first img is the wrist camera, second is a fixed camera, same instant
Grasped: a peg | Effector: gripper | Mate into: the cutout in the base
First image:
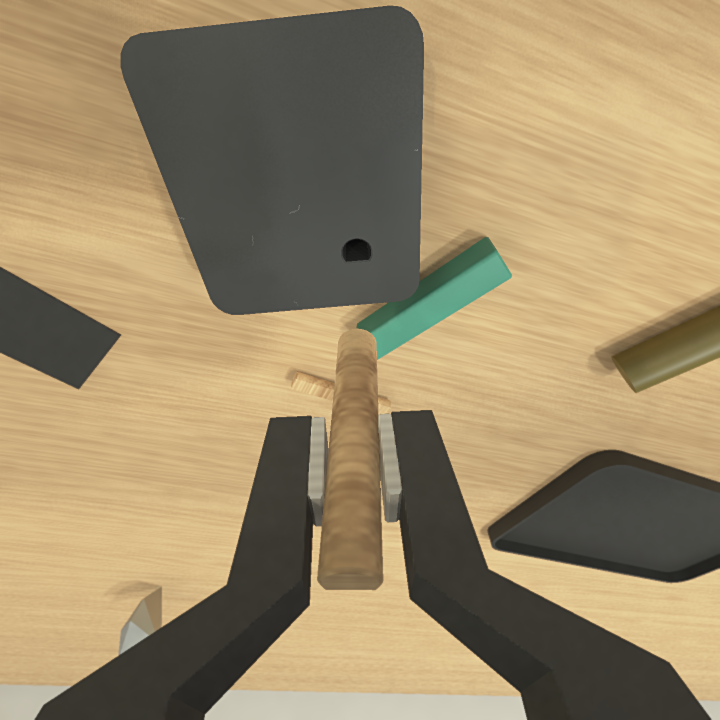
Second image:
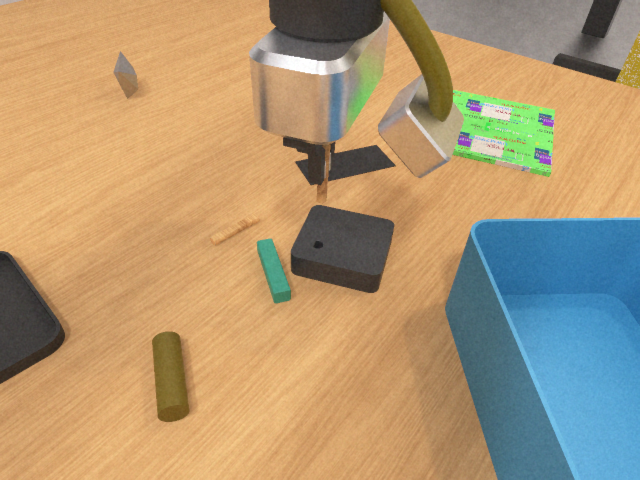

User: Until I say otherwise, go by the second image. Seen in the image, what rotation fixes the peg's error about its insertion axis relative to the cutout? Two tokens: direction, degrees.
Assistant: anticlockwise 3.9
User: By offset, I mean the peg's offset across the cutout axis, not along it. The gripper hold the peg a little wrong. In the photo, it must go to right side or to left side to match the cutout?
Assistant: Left side
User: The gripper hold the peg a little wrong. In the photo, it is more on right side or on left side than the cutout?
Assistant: Right side
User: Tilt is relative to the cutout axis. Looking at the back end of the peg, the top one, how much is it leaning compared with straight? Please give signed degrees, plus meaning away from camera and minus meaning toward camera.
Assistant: +2.3°
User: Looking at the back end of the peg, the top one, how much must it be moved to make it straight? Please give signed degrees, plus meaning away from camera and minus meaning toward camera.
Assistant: -2.3°
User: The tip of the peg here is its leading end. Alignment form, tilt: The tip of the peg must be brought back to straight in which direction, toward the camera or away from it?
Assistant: The tip must be brought back 2.3° away from the camera.
